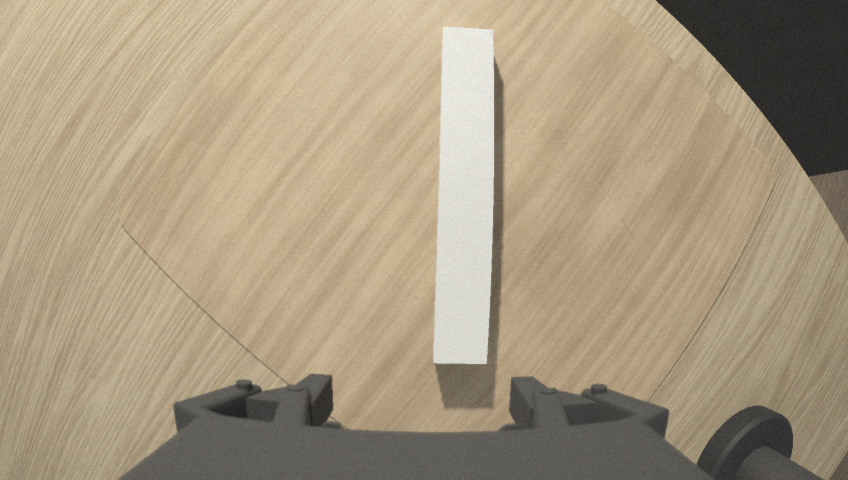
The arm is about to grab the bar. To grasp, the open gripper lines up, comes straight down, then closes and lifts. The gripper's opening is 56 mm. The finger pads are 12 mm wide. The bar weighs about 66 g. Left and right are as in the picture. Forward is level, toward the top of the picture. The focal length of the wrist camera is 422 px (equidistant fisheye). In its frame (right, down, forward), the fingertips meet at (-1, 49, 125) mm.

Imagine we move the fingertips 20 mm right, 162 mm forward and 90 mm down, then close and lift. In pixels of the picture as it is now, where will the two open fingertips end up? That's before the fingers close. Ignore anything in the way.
(408, 36) and (508, 39)

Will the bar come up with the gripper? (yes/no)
yes
